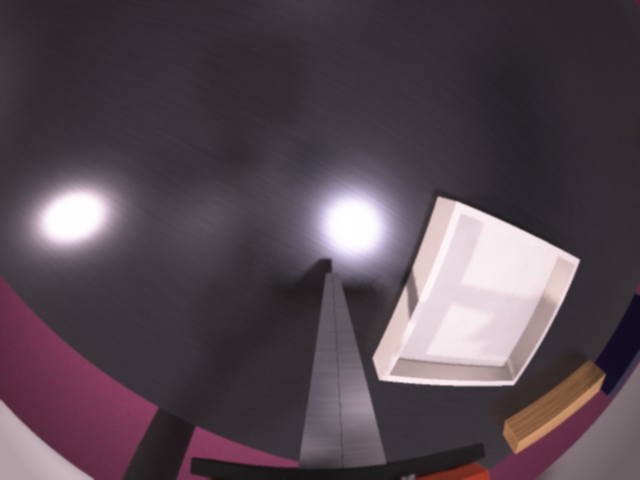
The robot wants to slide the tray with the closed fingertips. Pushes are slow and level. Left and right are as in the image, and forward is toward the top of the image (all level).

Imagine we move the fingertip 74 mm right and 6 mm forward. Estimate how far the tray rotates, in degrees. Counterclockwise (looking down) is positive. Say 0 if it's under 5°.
-14

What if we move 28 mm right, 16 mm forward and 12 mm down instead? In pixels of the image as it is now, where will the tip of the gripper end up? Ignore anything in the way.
[385, 235]

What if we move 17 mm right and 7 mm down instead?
[364, 269]

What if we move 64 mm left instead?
[199, 275]
